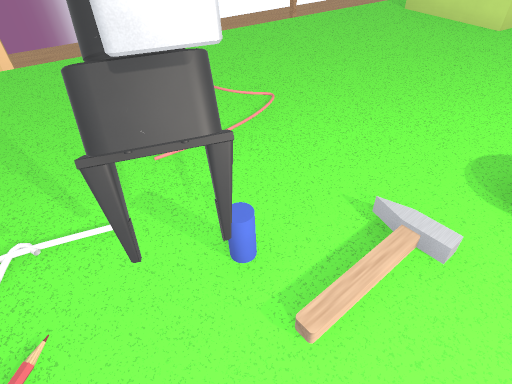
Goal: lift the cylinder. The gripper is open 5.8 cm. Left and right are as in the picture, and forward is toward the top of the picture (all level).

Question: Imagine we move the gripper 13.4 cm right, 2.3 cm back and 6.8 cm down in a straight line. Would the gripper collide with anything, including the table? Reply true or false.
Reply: true
